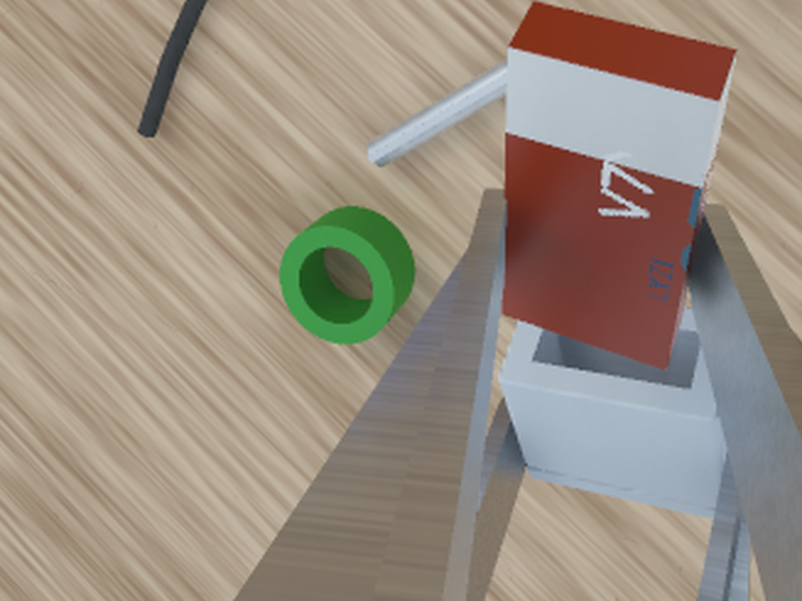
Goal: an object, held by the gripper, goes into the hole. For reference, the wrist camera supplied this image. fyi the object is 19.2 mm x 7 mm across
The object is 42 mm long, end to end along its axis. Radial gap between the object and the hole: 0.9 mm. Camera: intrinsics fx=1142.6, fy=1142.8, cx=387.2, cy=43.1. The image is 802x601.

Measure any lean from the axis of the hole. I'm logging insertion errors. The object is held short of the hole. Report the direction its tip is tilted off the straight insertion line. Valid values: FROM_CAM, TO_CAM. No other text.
FROM_CAM
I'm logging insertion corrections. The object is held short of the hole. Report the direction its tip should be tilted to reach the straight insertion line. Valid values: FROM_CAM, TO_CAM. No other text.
TO_CAM
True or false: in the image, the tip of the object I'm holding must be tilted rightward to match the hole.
True
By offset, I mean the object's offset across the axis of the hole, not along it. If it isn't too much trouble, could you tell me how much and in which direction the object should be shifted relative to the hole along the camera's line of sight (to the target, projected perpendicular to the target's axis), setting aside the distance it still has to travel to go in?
10.9 mm away from the camera
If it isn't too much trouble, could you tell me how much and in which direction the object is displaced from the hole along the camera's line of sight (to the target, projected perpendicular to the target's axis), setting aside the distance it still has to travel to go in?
10.9 mm toward the camera
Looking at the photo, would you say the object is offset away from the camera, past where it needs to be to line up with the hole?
No
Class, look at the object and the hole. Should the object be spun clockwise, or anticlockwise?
anticlockwise
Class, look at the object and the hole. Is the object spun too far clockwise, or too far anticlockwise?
clockwise
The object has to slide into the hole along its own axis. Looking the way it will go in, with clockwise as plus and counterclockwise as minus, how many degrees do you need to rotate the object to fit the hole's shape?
-2.6°
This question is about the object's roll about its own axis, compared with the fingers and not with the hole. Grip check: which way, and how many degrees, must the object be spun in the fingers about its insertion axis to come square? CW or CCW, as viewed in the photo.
CCW 16.4°
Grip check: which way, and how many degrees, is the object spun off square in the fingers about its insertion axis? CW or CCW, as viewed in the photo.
CW 16.4°
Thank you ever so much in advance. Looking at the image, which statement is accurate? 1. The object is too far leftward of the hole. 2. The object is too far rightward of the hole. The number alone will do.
1
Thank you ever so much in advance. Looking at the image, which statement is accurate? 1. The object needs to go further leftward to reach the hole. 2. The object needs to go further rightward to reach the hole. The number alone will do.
2
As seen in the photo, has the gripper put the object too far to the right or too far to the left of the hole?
It has put it too far to the left.
